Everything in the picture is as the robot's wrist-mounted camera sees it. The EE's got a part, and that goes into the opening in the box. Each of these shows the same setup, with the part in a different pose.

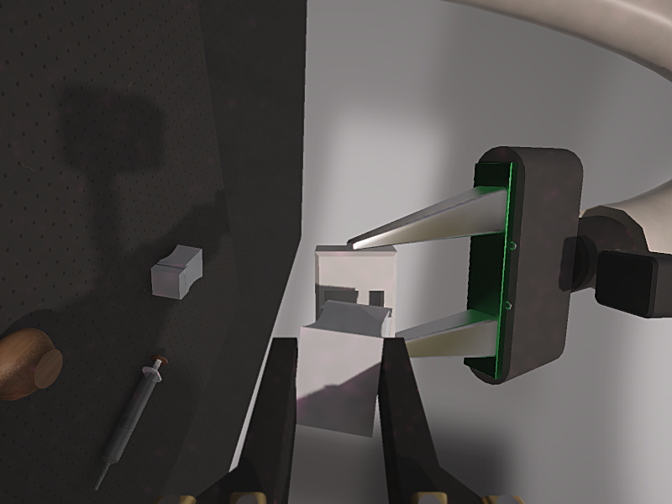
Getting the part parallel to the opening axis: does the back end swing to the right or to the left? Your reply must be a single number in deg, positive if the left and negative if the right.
-8.8
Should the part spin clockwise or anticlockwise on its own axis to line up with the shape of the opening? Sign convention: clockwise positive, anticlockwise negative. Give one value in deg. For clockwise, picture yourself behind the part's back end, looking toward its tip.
-5.1
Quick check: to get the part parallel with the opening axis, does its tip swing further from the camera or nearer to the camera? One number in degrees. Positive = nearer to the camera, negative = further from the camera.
6.5
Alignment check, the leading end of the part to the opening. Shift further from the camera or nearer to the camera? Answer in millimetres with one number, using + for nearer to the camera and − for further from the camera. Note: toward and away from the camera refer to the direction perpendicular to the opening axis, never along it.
1.7
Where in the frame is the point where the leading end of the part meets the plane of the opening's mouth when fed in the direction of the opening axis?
(355, 323)
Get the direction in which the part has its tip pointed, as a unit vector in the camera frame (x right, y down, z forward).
[0.16, -0.10, 0.98]

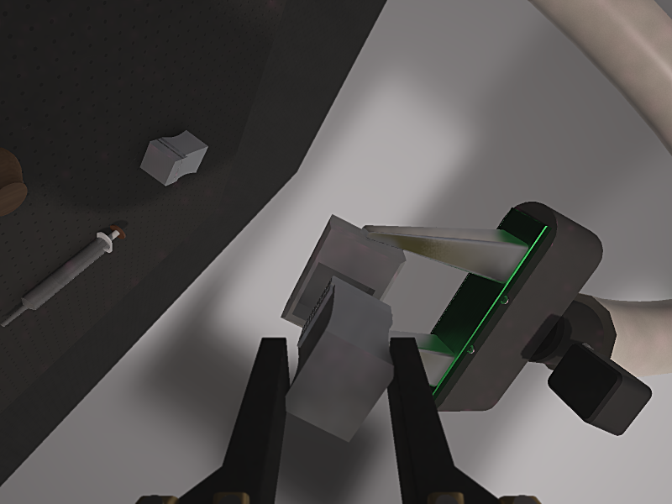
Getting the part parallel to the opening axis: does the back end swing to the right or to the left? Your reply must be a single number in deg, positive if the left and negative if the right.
-1.0
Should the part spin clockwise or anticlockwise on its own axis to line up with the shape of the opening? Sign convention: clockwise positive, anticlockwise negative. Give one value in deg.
-1.7
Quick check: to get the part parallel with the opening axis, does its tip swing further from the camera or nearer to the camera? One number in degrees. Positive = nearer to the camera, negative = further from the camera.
-0.6
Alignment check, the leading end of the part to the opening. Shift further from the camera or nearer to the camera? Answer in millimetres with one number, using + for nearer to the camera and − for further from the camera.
1.8
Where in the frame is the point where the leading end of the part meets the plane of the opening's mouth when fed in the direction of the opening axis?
(346, 308)
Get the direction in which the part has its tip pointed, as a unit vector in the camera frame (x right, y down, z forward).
[0.07, -0.30, 0.95]

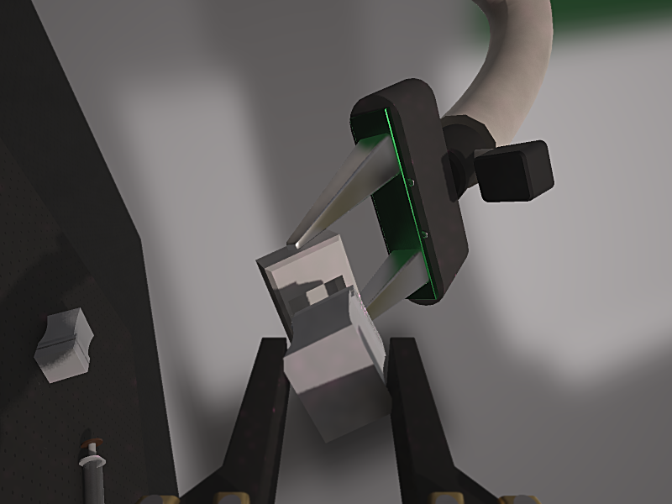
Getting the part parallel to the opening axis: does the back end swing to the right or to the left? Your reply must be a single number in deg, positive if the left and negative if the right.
-23.8
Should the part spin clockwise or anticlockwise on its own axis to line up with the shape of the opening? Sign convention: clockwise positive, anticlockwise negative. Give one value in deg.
7.3
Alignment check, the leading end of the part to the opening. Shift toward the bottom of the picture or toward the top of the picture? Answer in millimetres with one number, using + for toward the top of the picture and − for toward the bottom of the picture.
0.0
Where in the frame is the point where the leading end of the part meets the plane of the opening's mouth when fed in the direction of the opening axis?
(325, 313)
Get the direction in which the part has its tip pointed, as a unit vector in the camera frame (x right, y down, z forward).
[0.00, -0.20, 0.98]

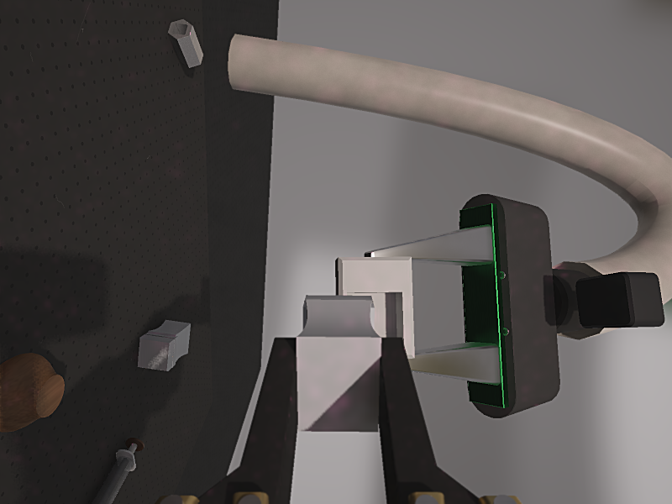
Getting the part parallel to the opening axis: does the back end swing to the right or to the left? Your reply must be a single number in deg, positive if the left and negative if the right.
-5.2
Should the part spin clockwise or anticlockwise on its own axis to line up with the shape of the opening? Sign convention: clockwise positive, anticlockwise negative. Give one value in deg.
-0.6
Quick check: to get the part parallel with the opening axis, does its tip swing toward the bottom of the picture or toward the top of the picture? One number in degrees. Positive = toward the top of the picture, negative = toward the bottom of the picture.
-17.6
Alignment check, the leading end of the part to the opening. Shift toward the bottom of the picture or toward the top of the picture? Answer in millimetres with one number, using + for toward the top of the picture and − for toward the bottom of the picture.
0.9
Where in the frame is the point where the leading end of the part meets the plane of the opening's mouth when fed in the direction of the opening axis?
(333, 322)
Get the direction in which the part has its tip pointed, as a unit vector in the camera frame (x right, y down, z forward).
[0.00, -0.20, 0.98]

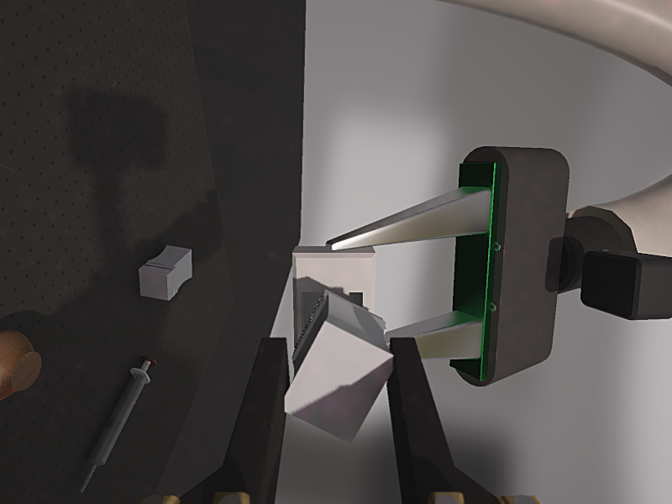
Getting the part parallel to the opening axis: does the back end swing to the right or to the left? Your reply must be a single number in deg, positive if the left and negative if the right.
-0.4
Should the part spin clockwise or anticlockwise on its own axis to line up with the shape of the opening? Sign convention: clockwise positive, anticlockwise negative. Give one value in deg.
-27.4
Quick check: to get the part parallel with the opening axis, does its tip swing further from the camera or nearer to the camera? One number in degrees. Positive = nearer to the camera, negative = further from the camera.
3.2
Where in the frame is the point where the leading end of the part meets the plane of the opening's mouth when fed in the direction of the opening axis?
(338, 321)
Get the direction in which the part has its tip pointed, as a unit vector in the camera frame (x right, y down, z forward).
[0.01, -0.15, 0.99]

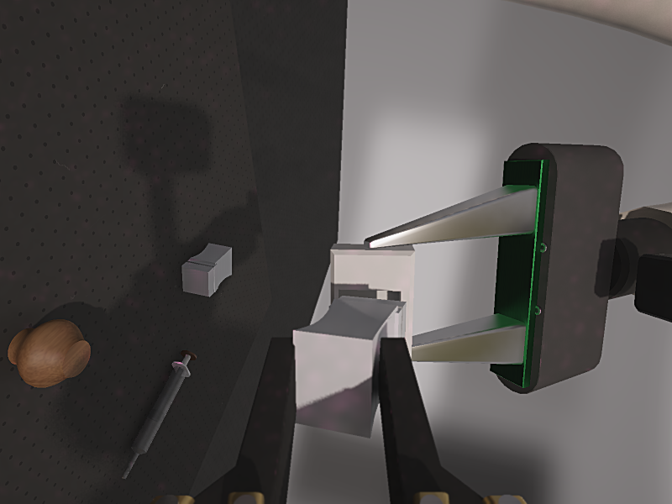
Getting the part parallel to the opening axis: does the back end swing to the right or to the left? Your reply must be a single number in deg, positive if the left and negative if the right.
-13.9
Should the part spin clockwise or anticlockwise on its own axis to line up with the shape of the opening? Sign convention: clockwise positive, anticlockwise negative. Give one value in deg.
0.0
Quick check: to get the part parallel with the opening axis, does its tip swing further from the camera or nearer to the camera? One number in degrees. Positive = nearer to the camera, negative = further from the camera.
0.6
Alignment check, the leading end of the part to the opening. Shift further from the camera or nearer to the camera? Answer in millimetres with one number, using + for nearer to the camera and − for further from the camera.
0.1
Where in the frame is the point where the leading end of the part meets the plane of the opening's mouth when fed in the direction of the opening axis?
(373, 320)
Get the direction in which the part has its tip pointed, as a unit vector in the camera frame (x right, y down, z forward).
[0.33, -0.17, 0.93]

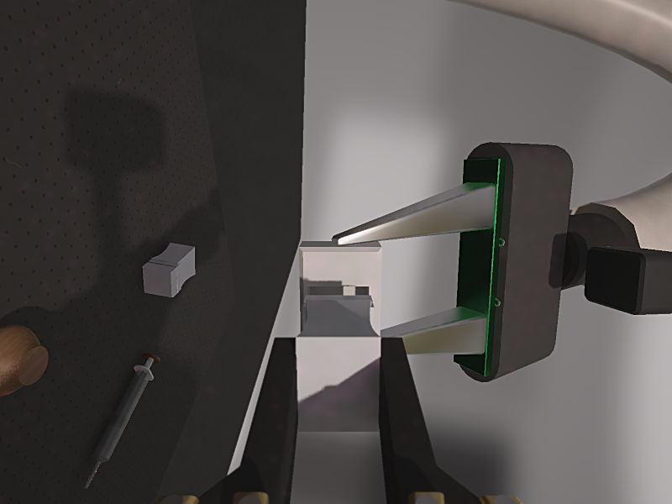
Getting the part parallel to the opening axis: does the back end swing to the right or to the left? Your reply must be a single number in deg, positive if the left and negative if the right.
0.0
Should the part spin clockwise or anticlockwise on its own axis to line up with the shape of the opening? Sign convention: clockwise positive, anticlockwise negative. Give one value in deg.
0.0
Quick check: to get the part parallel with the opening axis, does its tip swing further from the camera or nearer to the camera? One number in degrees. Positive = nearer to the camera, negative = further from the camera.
0.0
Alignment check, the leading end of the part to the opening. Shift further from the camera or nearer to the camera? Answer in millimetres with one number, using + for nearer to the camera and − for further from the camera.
0.0
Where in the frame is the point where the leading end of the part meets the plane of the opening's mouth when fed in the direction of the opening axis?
(338, 315)
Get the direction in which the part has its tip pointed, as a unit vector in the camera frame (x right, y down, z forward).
[0.00, -0.20, 0.98]

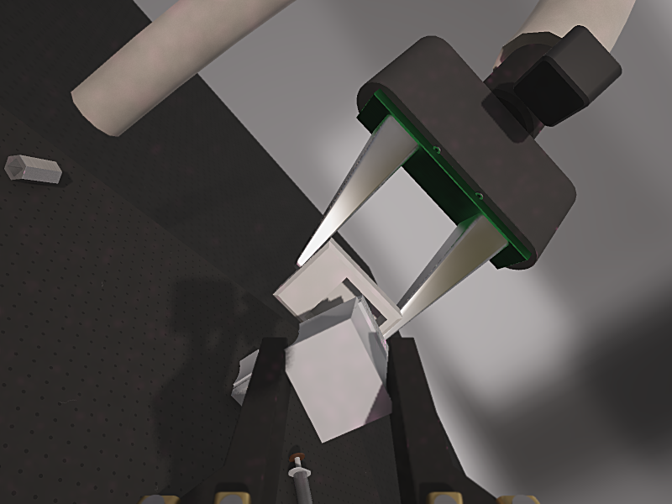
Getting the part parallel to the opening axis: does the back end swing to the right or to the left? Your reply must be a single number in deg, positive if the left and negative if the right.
-3.3
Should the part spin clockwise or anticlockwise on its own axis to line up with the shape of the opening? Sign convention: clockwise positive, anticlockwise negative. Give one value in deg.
-16.9
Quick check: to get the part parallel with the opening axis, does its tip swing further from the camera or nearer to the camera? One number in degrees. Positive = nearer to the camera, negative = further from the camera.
3.6
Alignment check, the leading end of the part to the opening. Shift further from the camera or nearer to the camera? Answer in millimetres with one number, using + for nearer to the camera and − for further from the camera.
2.3
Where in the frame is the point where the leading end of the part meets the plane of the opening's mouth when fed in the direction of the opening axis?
(348, 323)
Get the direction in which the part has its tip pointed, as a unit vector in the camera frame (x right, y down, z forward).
[0.09, -0.09, 0.99]
